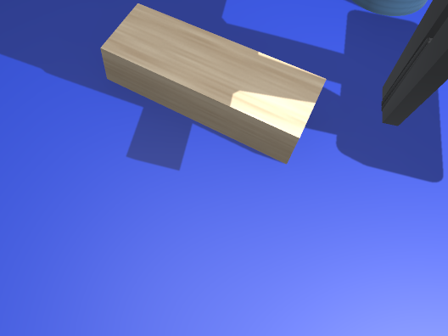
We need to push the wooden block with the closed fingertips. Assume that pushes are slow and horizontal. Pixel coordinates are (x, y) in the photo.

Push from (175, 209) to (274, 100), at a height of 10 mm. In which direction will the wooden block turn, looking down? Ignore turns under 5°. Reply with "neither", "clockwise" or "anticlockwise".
anticlockwise
